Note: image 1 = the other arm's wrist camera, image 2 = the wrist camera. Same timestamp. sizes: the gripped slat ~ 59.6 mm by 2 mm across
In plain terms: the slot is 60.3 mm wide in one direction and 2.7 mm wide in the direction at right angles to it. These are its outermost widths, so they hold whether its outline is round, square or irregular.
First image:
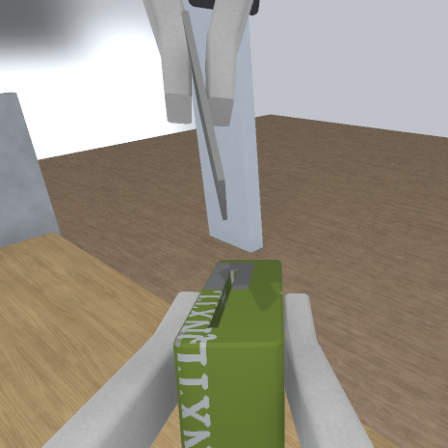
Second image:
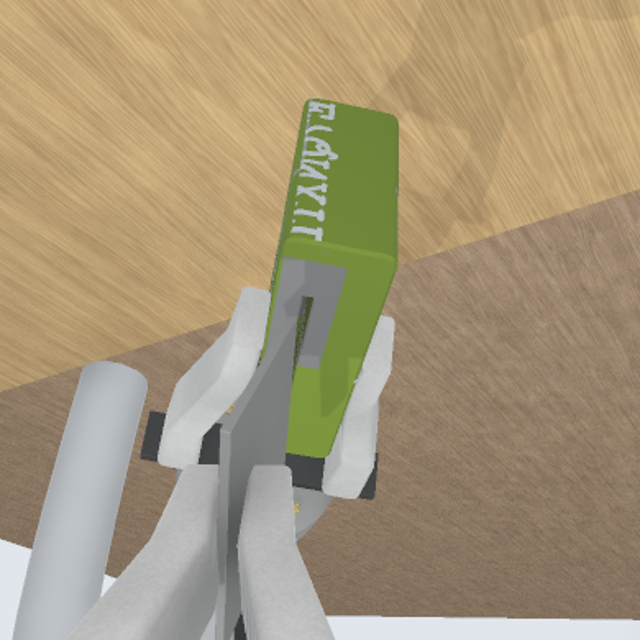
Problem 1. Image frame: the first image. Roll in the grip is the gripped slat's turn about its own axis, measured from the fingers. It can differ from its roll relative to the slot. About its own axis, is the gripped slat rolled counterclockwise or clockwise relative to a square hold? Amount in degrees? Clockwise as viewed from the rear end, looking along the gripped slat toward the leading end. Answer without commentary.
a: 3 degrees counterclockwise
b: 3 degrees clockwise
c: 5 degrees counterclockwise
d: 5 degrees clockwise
d
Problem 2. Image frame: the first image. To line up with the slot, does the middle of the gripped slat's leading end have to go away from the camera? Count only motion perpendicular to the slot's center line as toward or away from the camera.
no
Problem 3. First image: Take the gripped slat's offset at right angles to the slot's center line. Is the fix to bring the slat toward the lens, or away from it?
Toward the lens, 13.2 mm.
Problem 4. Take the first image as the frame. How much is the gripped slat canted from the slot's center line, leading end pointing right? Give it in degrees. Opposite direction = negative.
10
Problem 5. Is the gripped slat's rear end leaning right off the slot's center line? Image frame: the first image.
no
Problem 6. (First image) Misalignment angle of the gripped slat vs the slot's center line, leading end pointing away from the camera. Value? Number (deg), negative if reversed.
-20
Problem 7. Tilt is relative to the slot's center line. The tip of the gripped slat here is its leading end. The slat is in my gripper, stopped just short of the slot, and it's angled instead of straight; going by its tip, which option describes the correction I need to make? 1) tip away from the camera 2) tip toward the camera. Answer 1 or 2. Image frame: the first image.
1
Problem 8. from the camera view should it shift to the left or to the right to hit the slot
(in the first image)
to the left
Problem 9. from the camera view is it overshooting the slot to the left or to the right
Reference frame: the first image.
to the right
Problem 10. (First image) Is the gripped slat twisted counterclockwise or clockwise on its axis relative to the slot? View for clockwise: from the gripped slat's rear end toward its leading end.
counterclockwise
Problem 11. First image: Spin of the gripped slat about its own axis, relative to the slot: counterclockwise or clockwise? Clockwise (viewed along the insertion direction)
counterclockwise
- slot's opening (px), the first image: (225, 292)
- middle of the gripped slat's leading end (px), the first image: (223, 204)
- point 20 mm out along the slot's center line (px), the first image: (222, 235)
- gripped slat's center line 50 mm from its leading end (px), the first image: (194, 68)
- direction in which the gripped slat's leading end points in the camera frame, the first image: [0.22, 0.98, -0.03]
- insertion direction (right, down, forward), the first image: [0.00, 0.96, 0.28]
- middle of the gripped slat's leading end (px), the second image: (284, 423)
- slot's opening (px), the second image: (290, 373)
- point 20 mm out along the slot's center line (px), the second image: (283, 427)
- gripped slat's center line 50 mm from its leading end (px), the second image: (222, 553)
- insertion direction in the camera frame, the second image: [0.07, -0.81, 0.59]
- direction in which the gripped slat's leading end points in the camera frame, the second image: [0.21, -0.54, 0.82]
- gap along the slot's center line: 28.8 mm
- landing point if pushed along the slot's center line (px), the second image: (294, 341)
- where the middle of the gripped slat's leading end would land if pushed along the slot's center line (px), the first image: (227, 281)
